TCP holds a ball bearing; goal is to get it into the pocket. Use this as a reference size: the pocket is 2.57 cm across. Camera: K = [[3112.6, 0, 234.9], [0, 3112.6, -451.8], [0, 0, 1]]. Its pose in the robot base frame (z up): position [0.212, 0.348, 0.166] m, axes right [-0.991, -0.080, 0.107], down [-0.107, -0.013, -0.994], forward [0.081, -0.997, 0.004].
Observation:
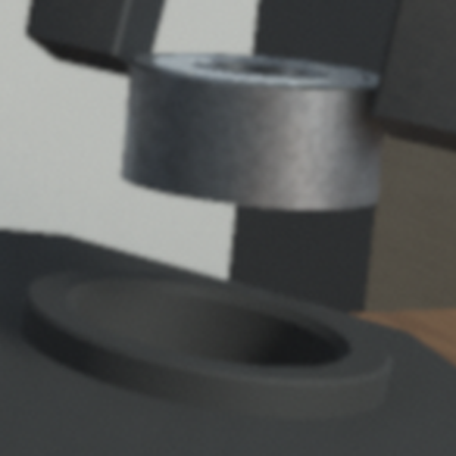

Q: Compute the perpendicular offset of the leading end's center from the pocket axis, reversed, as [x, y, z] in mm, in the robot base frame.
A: [1.3, 3.1, 0.1]

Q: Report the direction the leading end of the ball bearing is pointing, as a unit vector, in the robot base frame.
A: [-0.03, 0.05, -1.00]

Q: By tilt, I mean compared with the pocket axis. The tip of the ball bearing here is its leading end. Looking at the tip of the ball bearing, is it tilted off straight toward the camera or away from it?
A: Toward

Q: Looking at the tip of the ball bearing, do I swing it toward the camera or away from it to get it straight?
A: Away

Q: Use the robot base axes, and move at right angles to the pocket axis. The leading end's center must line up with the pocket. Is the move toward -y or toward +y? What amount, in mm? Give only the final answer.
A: +y, 3.1 mm

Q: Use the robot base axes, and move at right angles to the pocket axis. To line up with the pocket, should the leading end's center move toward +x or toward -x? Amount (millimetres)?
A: +x, 1.3 mm

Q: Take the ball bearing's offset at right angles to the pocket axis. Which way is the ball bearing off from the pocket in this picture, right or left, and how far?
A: Right, 1.5 mm

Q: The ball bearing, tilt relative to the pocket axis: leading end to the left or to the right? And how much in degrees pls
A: Right, 6 deg

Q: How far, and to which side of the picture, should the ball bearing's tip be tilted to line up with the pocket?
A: 6° to the left

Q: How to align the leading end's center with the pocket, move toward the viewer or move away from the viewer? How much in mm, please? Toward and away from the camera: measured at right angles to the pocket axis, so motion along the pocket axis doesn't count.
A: Toward, 3.1 mm

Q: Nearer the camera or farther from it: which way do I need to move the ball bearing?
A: Nearer the camera.
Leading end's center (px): (249, 186)
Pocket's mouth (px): (208, 321)
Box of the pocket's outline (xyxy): [76, 282, 341, 364]
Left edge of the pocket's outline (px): (76, 296)
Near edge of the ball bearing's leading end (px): (245, 205)
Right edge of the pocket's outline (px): (341, 347)
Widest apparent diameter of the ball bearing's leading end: 257 px
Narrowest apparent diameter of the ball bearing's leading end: 37 px
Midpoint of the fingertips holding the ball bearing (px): (254, 96)
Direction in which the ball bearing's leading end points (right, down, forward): [-0.09, 0.99, -0.06]
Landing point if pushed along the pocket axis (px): (225, 317)
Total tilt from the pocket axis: 6 deg
